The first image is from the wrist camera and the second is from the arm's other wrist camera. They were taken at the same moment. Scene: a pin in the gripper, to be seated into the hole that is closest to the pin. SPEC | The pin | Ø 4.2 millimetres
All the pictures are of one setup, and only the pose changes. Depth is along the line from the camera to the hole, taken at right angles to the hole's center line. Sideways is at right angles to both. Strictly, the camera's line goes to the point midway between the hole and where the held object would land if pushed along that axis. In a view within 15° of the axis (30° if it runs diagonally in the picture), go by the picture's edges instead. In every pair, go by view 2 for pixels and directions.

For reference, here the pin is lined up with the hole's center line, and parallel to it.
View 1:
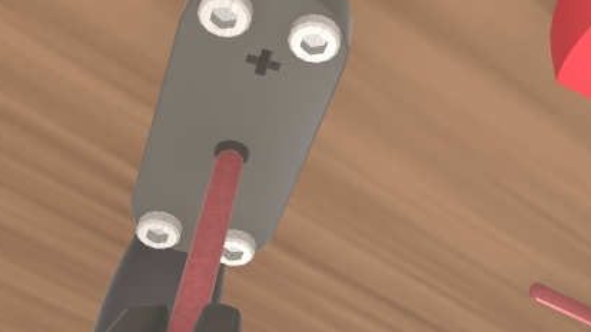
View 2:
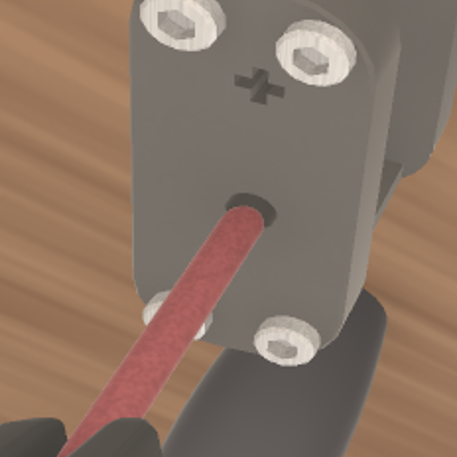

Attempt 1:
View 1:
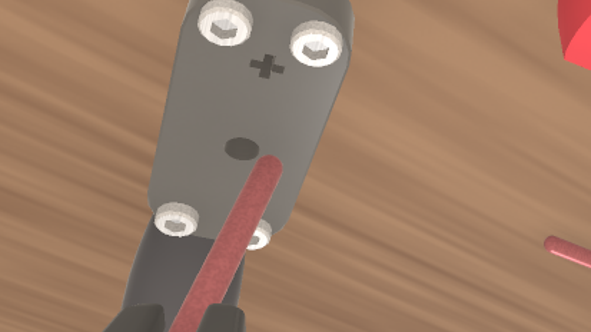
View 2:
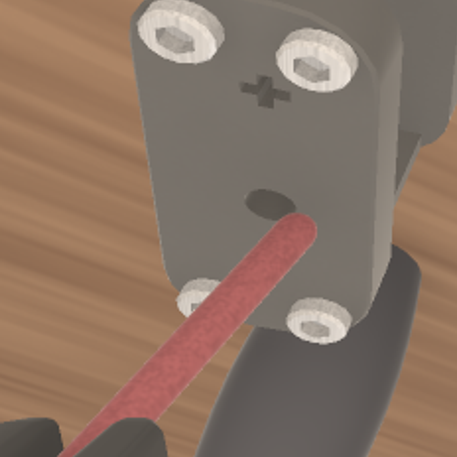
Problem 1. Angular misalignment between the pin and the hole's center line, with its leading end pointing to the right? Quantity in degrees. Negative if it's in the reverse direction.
13.5
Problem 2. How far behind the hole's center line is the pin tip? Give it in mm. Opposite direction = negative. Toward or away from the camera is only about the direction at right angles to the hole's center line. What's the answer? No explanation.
-3.3
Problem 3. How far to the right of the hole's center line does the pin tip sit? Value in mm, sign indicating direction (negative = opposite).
3.9
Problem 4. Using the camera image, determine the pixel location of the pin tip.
(307, 219)
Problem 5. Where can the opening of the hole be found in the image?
(270, 205)
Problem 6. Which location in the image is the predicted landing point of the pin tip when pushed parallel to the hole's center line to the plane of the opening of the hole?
(315, 202)
